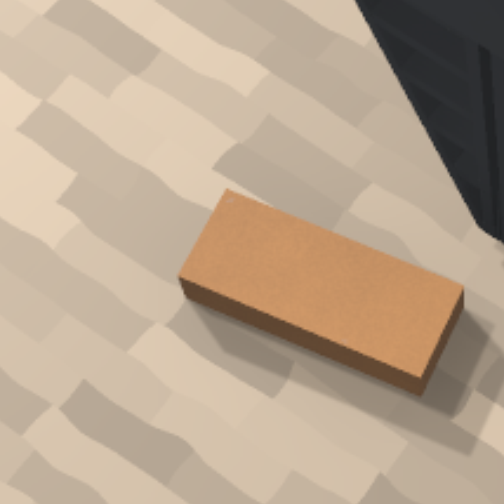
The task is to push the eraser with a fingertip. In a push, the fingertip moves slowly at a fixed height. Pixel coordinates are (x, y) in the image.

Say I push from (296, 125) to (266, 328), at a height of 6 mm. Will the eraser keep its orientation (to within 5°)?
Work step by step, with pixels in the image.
In the image, it goes mostly down.
The center of mass is at (322, 291).
The push's line passes left of the center of mass.
Pushing down, left of the center of mass, turns it counterclockwise.
Answer: No
